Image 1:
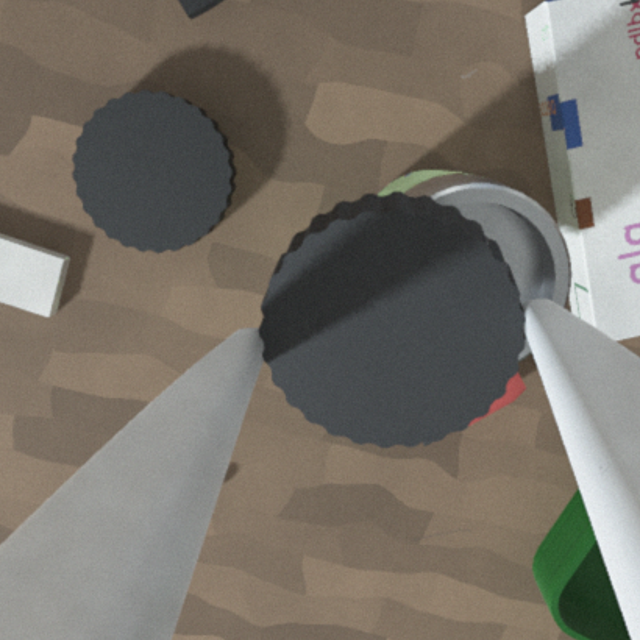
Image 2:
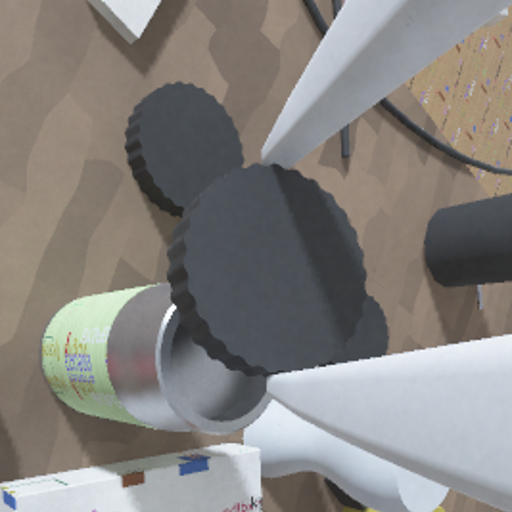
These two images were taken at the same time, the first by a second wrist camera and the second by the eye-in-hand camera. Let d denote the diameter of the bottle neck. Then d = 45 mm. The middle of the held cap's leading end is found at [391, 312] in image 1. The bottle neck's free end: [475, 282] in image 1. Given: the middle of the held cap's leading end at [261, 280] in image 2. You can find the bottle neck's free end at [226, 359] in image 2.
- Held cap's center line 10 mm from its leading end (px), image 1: [390, 333]
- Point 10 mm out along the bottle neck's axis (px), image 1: [484, 290]
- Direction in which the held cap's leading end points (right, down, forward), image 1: [0.07, -0.44, 0.89]
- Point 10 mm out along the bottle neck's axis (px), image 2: [247, 359]
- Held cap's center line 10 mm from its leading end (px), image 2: [279, 271]
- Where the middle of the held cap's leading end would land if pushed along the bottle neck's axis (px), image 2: [226, 285]
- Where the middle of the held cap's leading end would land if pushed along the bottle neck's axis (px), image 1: [386, 298]
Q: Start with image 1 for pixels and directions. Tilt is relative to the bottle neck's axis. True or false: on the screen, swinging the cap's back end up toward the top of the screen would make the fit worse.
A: False
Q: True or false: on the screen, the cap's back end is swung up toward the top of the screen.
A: False
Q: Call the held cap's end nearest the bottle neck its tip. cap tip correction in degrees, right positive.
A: -4
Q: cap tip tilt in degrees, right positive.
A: 4
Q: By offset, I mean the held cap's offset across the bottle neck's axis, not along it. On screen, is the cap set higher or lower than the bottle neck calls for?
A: lower
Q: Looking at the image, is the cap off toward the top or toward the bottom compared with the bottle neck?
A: It's off toward the bottom of the image.
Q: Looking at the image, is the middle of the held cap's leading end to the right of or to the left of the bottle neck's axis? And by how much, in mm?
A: Left, 21 mm
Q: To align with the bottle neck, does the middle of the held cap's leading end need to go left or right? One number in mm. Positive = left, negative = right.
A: -21
